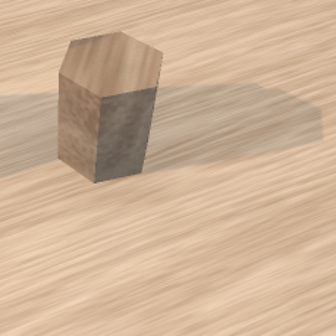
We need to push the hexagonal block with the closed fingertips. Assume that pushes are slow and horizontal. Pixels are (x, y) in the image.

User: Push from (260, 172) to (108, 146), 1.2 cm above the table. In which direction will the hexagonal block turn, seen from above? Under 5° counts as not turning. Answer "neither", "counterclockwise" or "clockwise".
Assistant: clockwise
